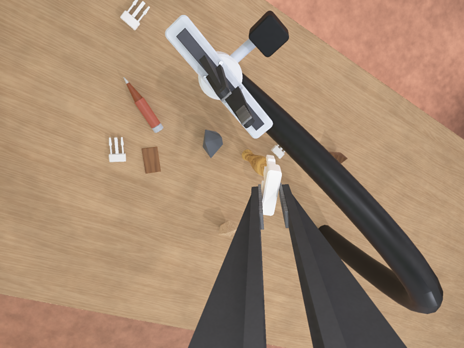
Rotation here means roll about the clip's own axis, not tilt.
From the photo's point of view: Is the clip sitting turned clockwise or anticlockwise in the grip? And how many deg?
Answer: 14° clockwise
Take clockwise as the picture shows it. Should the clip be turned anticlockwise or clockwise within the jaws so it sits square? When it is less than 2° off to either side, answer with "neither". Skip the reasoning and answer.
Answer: Anticlockwise
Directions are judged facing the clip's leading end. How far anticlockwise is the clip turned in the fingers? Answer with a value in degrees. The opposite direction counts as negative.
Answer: 14
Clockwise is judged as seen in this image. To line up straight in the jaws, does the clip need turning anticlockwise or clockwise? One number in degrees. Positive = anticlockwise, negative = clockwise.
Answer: 14
